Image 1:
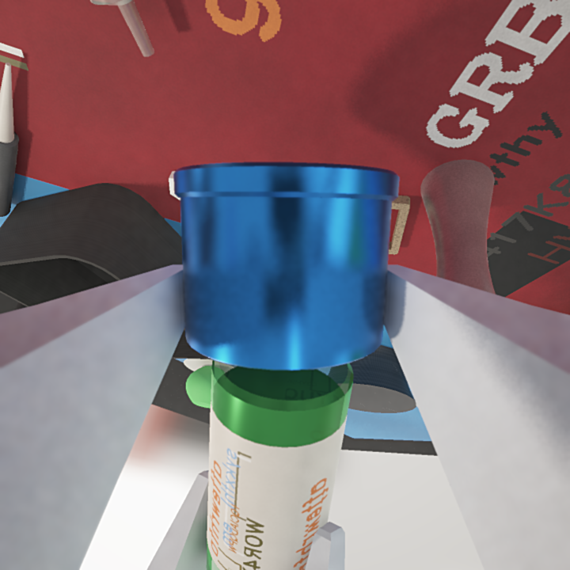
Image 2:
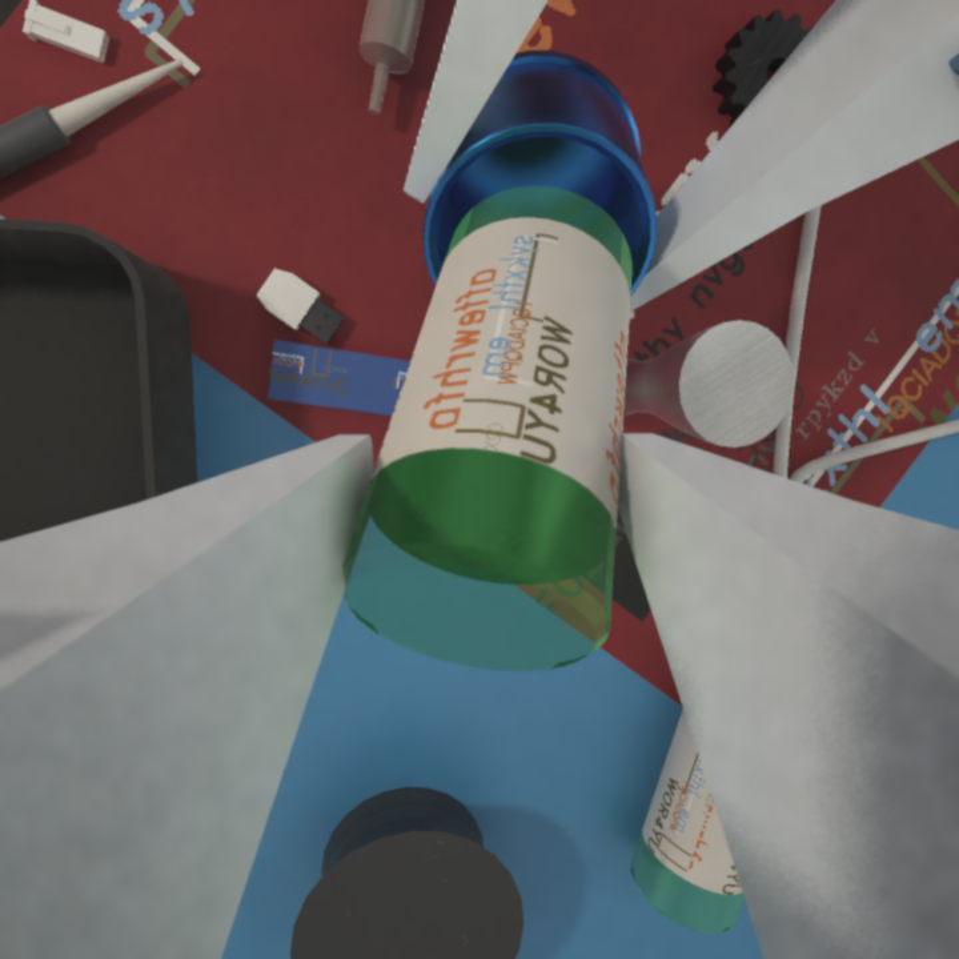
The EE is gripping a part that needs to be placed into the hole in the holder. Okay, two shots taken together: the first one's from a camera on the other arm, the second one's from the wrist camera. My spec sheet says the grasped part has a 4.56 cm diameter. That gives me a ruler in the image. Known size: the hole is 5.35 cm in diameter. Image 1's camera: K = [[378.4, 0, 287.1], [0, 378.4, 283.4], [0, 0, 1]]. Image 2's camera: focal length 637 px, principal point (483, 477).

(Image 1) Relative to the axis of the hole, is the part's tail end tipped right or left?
left

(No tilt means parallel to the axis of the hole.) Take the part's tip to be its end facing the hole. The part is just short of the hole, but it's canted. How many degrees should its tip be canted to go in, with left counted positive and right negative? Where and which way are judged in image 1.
+4°

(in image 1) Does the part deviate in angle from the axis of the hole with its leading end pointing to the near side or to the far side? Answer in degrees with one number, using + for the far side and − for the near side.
-9

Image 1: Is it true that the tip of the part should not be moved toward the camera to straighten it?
Yes

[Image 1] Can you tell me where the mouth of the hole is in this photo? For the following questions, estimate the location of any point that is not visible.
(284, 330)

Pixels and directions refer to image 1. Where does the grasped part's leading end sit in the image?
(283, 359)

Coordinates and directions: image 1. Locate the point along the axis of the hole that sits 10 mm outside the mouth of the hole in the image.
(284, 360)

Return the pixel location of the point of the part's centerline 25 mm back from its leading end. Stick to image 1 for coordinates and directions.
(277, 421)

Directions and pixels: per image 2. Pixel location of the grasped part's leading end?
(539, 268)

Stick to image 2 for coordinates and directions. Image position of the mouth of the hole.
(538, 248)

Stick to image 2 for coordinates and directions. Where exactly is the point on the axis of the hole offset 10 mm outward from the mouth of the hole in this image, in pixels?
(539, 268)

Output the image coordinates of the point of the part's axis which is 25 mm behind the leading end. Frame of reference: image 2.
(526, 335)

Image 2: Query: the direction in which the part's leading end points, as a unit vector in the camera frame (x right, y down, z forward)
[0.17, -0.80, 0.57]

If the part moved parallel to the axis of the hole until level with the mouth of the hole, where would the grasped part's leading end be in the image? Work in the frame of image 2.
(538, 248)

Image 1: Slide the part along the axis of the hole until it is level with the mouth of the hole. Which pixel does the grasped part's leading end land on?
(284, 330)
